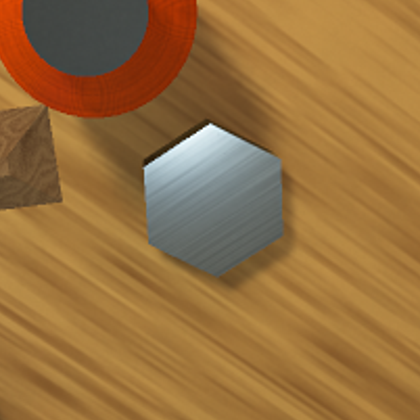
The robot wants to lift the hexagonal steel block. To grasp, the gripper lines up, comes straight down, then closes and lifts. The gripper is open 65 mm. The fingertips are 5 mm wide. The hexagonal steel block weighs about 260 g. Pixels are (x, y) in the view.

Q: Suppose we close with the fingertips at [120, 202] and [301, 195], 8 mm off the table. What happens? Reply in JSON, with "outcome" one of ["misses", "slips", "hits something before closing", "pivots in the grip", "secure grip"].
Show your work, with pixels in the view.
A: Way in: clear.
The fingers overlap it by 10 mm from their tips.
Width at the pads: 47 mm
Once gripped, the pads press on it head-on.
Weight: about 260 g
Center of mass: [211, 197], 1 mm horizontally from the middle of where it's gripped
The pads can hold that.
Answer: {"outcome": "secure grip"}
